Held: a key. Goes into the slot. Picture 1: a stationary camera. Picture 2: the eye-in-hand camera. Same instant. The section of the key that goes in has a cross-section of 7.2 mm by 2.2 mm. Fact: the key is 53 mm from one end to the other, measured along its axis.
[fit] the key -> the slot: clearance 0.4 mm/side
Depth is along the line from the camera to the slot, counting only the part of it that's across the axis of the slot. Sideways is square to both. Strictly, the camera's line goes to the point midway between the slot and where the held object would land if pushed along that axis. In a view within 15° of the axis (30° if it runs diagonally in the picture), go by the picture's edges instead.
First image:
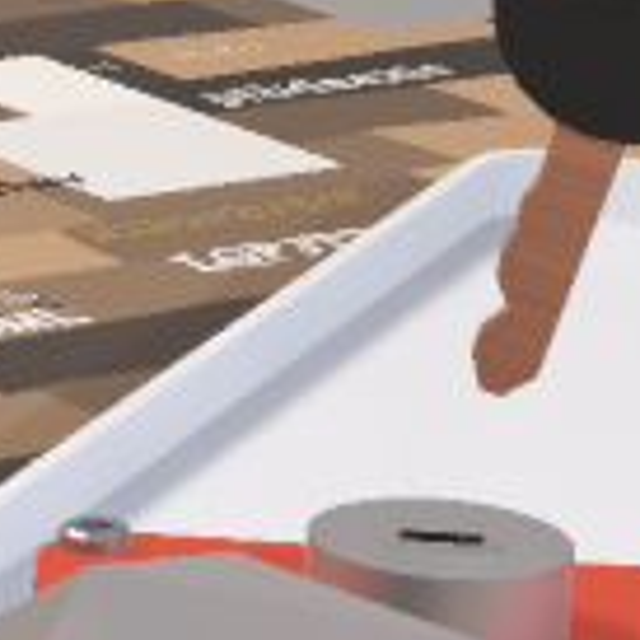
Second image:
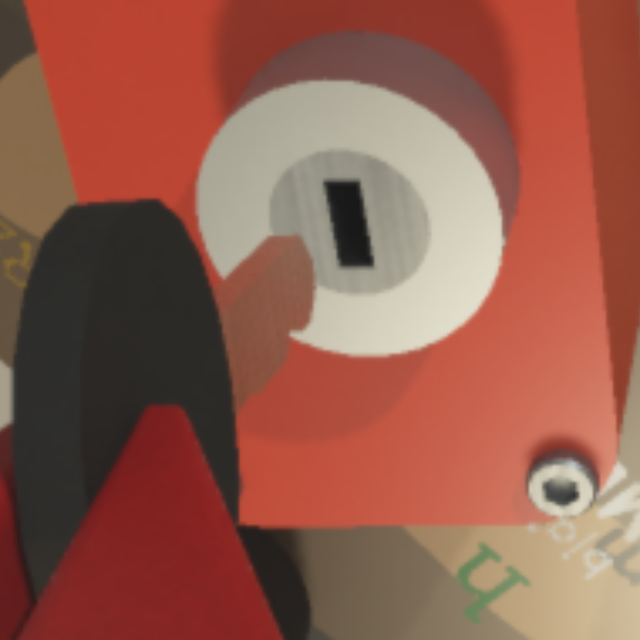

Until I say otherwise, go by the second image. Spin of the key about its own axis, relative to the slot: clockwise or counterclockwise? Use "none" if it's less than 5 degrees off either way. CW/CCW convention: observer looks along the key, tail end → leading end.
none
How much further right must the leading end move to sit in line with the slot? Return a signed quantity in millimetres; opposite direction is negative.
1.8
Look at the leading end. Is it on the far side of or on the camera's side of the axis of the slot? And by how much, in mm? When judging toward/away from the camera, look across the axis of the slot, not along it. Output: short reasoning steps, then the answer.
The second image: leading end at (299, 274), slot at (349, 224)
The first image: leading end at (489, 389), slot at (441, 537)
Let g be the gap along the axis, d the offset away from the second image's camera, and s the offset to the right in the second image
s ≈ -1.8 mm
In the second image it looks 4.9 mm out along the axis: 0.52 g + 0.86 d + 0.01 s = 4.9
In the first image it looks 14.0 mm out along the axis: 0.96 g + 0.14 d - 0.26 s = 14.0
Solving: g = 14.5 mm, d = -3.1 mm
=> Camera's side, 3.1 mm
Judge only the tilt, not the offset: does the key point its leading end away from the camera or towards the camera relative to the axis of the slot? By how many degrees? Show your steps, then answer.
If it were straight, the key would be seen about 33° from end-on
It's seen about 18° from end-on
Its tail end leans 33 - 18 = 15° towards the camera, so its leading end points away from the camera
=> Away, 15 degrees
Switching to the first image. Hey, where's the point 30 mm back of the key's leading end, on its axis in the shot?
(600, 99)
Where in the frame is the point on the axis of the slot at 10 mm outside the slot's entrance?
(448, 434)
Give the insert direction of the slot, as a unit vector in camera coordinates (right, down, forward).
[-0.06, 0.98, 0.17]
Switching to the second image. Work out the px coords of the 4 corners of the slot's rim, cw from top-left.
(323, 180), (359, 179), (375, 267), (339, 267)
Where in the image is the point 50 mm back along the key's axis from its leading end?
(78, 516)
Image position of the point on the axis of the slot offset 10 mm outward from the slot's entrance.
(321, 285)
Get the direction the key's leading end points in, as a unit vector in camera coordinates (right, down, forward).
[0.03, -0.32, 0.95]
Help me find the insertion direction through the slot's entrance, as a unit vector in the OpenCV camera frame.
[0.08, -0.56, 0.82]
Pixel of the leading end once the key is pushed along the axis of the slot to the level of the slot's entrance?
(342, 184)
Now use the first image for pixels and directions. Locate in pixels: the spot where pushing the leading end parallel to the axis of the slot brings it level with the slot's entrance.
(479, 540)
